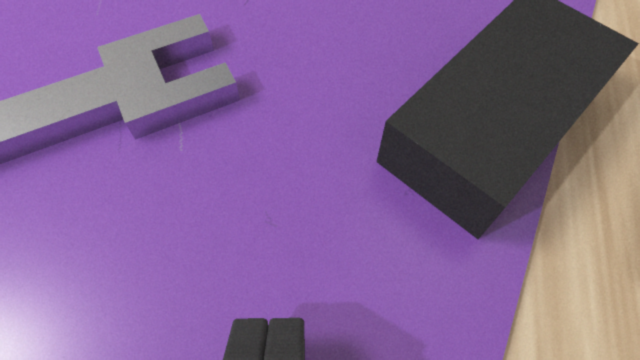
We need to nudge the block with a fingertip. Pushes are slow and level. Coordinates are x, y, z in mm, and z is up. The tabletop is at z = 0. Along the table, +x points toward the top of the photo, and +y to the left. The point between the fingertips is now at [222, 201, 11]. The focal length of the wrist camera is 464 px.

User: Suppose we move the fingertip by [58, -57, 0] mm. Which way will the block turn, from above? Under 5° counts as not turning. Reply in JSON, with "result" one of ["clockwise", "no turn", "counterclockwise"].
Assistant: {"result": "no turn"}
